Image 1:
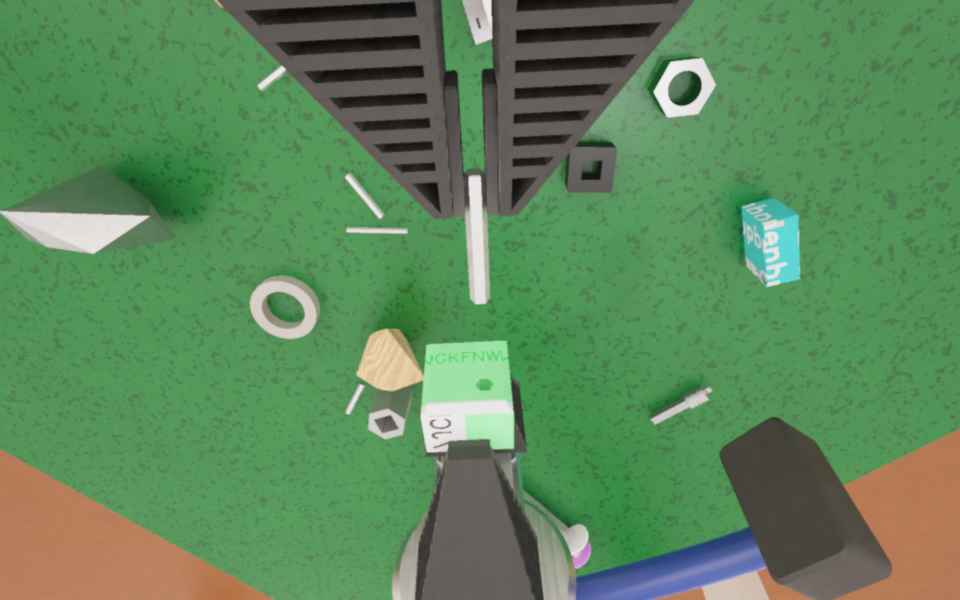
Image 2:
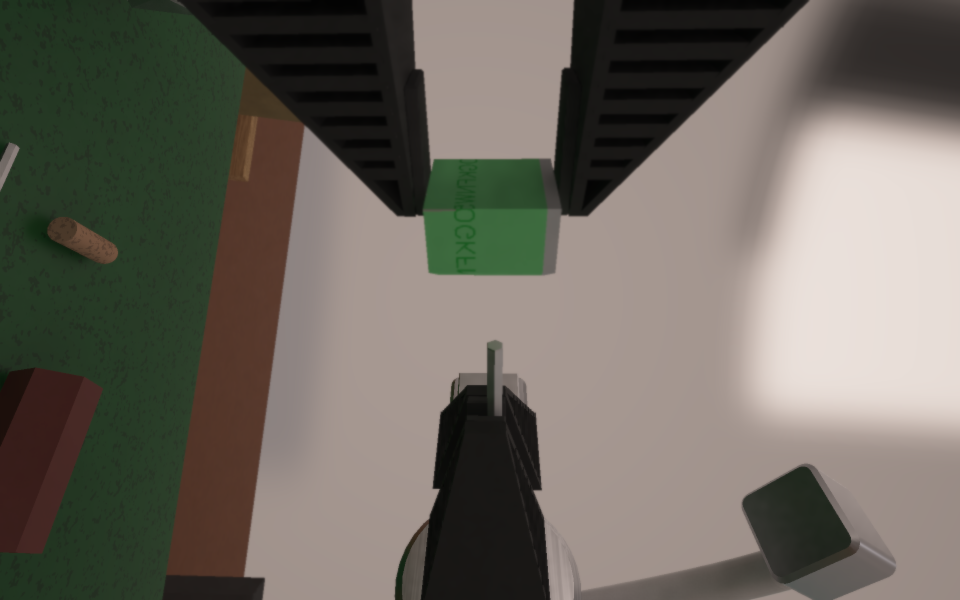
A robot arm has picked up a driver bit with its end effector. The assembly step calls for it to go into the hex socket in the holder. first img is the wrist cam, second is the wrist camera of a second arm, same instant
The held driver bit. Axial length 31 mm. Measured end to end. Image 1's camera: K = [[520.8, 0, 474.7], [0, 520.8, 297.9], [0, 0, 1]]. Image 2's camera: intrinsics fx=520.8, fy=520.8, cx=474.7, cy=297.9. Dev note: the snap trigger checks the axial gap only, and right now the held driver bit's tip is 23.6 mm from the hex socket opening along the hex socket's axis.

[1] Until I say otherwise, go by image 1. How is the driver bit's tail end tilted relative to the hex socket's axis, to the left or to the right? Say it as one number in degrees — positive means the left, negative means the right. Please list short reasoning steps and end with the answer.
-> Tip at (480, 299)
30 mm back along its center line: (474, 175)
If it were straight, that would be at (473, 175)
The difference has a component of 1.1 px to the right
At about 5.26 px/mm, that's 1.1 / 5.26 = 0.2 mm
Its tail end leans asin(0.2 / 30) = 0° that way
Answer: 0

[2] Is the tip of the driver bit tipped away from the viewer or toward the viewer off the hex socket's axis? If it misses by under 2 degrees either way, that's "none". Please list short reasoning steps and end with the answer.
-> If it were straight, the driver bit would be seen about 52° from end-on
It's seen about 52° from end-on
Its tail end leans 52 - 52 = 0°
Answer: none

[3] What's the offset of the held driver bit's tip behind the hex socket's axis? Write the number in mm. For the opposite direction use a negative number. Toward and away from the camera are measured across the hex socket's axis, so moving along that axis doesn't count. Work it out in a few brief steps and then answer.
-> Image 1: tip at (480, 299), hex socket at (484, 383)
Image 2: tip at (495, 345), hex socket at (514, 262)
Let g be the gap along the axis, d the offset away from image 1's camera, and s the offset to the right in image 1
s ≈ 0.1 mm
In image 1 it looks 18.9 mm out along the axis: 0.68 g + 0.74 d = 18.9
In image 2 it looks -3.9 mm across the axis (right is positive): -1.0 d + 0.04 s = -3.9
Solving: g = 23.5 mm, d = 3.9 mm
Answer: 3.9
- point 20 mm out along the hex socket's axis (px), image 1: (481, 322)
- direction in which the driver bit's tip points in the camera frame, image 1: [0.04, 0.78, 0.62]
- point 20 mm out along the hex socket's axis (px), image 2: (511, 333)
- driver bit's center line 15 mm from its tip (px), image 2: (494, 388)
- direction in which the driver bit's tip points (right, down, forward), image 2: [-0.02, -0.79, -0.61]
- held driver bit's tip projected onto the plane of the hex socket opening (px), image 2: (495, 262)
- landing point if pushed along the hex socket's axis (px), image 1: (484, 372)
